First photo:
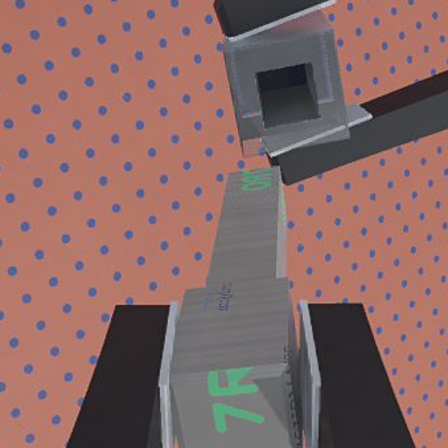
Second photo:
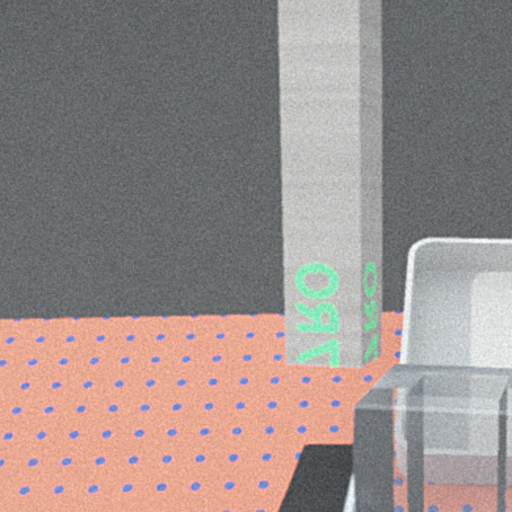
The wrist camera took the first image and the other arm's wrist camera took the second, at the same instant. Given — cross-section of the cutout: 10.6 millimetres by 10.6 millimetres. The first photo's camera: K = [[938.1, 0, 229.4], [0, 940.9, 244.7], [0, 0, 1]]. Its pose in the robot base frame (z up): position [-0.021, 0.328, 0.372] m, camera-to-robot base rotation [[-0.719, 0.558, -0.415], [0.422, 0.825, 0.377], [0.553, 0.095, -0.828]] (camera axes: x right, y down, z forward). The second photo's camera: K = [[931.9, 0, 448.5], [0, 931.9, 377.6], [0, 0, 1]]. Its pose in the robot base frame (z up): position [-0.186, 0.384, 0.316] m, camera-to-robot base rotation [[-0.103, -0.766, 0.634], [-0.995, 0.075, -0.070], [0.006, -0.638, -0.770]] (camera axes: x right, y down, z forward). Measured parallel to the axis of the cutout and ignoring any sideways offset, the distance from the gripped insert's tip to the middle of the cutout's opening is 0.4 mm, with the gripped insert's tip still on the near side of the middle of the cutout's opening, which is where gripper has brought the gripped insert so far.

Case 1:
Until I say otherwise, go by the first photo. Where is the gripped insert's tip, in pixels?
[257, 193]

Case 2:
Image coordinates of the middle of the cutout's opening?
[287, 95]

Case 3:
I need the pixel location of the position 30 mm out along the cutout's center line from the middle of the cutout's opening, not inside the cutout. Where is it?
[297, 136]

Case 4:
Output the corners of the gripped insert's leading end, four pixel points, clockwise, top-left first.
[228, 172], [279, 165], [286, 214], [236, 220]

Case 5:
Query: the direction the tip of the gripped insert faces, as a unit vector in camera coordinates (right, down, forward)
[0.06, -0.37, 0.93]

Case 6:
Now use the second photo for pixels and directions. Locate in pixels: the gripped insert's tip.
[335, 359]

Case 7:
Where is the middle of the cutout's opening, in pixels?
[459, 385]

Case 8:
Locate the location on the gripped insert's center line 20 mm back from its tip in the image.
[333, 203]

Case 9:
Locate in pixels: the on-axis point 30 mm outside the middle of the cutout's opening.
[460, 122]

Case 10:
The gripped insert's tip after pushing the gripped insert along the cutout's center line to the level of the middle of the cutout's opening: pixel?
[335, 363]

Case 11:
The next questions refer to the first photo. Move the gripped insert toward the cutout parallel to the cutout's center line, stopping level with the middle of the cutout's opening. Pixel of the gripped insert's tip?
[257, 192]

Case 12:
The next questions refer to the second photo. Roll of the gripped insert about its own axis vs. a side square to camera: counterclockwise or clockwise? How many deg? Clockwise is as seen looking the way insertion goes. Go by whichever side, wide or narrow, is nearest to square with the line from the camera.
Clockwise, 18.1 deg

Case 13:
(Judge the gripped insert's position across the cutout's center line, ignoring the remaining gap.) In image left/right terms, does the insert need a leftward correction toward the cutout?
No

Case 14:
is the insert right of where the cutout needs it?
no

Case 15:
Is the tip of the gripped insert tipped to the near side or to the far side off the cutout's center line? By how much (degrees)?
Near side, 3.1 deg

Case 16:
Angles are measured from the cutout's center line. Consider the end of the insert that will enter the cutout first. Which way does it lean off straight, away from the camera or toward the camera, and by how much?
Toward the camera, 3.1°

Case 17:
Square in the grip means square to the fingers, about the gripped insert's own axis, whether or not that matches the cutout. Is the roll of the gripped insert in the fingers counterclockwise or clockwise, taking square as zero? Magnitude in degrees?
Counterclockwise, 8.3 deg

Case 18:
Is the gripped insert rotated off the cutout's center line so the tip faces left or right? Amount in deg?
Left, 0.7 deg

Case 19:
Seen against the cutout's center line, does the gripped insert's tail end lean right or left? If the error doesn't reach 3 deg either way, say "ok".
ok

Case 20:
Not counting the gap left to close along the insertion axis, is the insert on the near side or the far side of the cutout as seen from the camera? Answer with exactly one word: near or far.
far

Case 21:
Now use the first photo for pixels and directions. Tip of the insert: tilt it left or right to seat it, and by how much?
Left by 3.1°

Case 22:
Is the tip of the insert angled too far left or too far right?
Too far right
